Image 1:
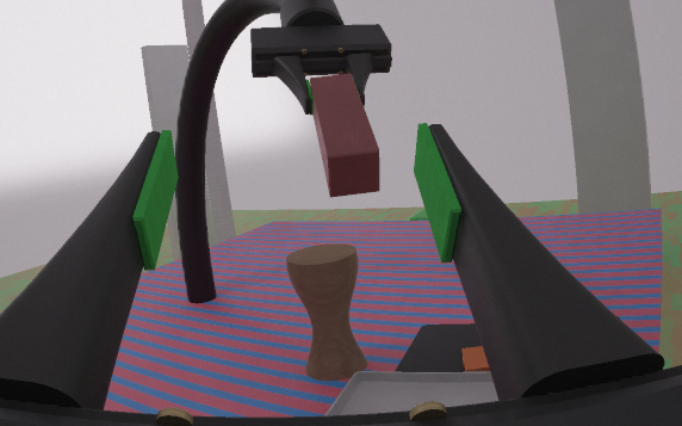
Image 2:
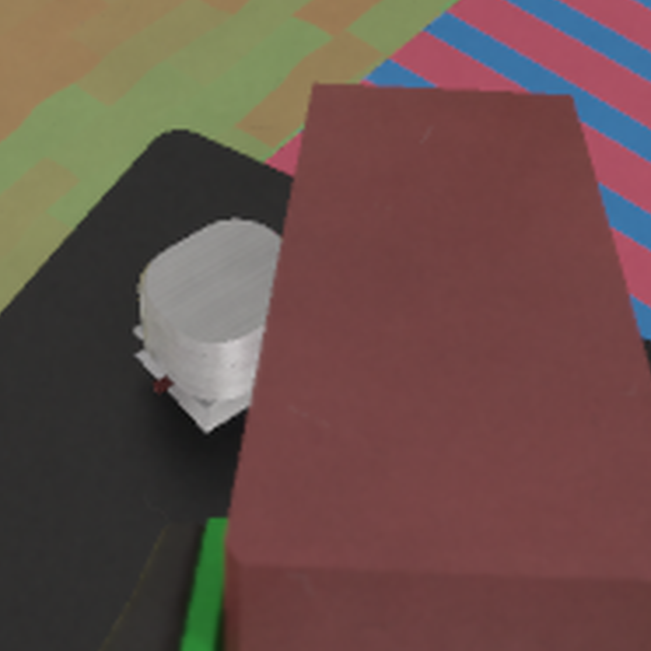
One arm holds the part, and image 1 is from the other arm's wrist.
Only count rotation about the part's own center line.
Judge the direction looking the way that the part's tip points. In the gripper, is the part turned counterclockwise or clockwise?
Clockwise

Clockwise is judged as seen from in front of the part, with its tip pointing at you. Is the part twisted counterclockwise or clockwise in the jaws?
Counterclockwise

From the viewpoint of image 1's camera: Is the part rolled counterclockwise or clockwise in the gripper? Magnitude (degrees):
4° counterclockwise
